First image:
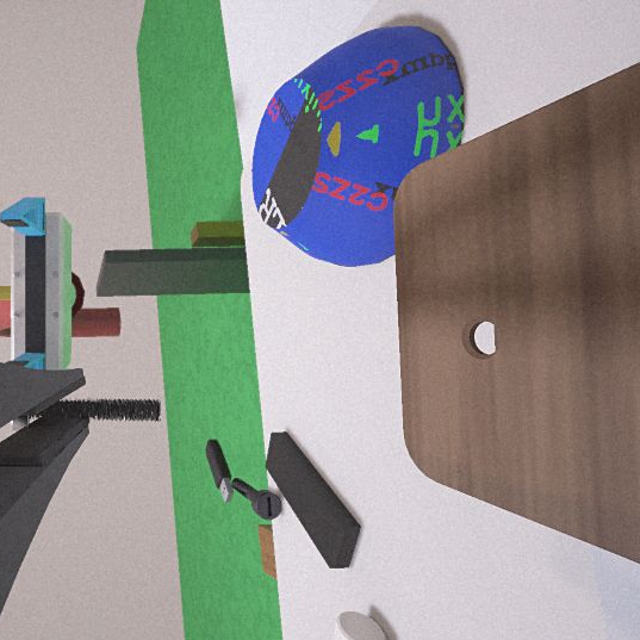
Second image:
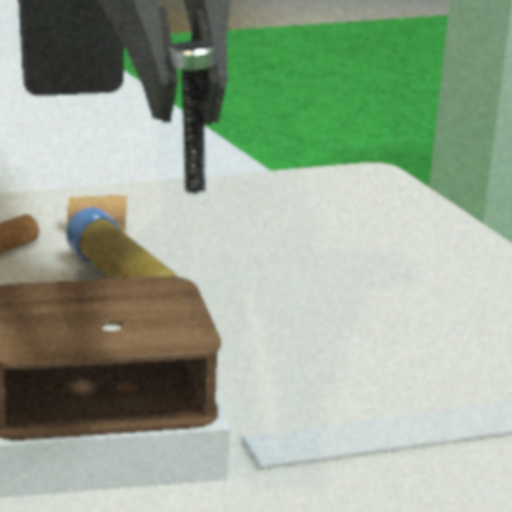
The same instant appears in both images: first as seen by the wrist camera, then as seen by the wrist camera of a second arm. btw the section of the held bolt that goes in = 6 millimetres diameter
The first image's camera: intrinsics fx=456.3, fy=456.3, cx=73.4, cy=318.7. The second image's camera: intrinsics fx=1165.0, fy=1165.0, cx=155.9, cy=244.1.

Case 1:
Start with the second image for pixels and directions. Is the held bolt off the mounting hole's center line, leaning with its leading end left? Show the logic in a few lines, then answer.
Leading end at (195, 190)
30 mm back along its center line: (192, 76)
If it were straight, that would be at (198, 75)
The difference has a component of 6.2 px left
At about 4.07 px/mm, that's 6.2 / 4.07 = 1.5 mm
Its rear end leans asin(1.5 / 30) = 3° that way, so its leading end points right
Final answer: No
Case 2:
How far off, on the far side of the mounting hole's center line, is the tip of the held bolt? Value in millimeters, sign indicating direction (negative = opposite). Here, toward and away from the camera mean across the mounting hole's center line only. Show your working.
The second image: leading end at (195, 190), mounting hole at (111, 324)
The first image: leading end at (159, 410), mounting hole at (480, 338)
Let g be the gap along the axis, d the offset away from the second image's camera, and s the offset to the right in the second image
s ≈ 22.5 mm
In the second image it looks 34.1 mm out along the axis: 0.9 g + 0.44 d - 0.02 s = 34.1
In the first image it looks 62.5 mm out along the axis: 0.73 g - 0.68 d + 0.14 s = 62.5
Solving: g = 53.2 mm, d = -30.2 mm
Final answer: -30.2
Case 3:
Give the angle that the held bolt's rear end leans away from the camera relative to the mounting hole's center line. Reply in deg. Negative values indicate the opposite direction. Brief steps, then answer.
If it were straight, the held bolt would be seen about 70° from end-on
It's seen about 69° from end-on
Its rear end leans 70 - 69 = 1° toward the camera, so its leading end points away from the camera
Final answer: -1
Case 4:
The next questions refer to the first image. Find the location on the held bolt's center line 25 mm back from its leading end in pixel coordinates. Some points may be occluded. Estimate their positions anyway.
(61, 408)
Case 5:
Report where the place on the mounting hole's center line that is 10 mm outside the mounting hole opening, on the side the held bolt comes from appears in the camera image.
(428, 339)
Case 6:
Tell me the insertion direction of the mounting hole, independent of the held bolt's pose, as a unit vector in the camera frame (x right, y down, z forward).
[1.00, -0.03, 0.03]
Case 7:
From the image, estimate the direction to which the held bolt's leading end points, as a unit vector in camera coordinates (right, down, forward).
[1.00, 0.03, 0.02]
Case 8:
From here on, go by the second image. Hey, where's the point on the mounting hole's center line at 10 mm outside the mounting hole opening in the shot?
(111, 293)
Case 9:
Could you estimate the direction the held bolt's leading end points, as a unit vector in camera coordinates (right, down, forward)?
[0.04, 0.92, 0.40]
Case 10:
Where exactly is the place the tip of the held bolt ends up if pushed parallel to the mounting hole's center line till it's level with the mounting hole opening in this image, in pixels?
(189, 375)
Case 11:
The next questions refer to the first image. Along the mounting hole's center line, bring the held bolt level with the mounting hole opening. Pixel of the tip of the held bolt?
(364, 403)
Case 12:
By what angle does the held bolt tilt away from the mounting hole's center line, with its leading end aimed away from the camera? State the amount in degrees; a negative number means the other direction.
0
